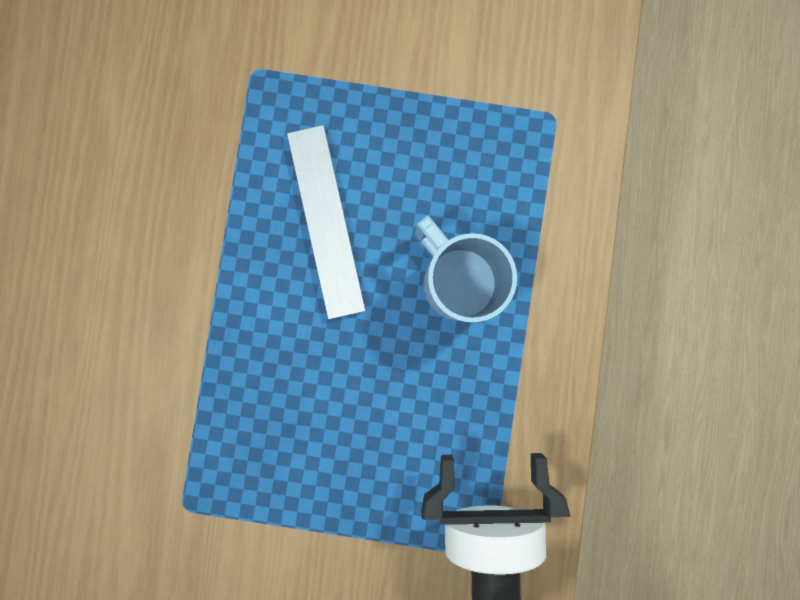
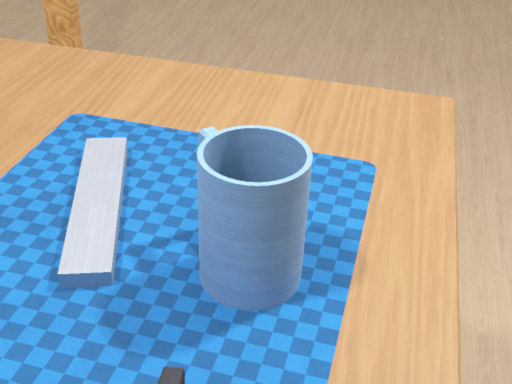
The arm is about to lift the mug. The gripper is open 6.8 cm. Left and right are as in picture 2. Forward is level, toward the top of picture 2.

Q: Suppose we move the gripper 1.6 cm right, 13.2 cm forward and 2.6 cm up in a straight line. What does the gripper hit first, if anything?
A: The mug
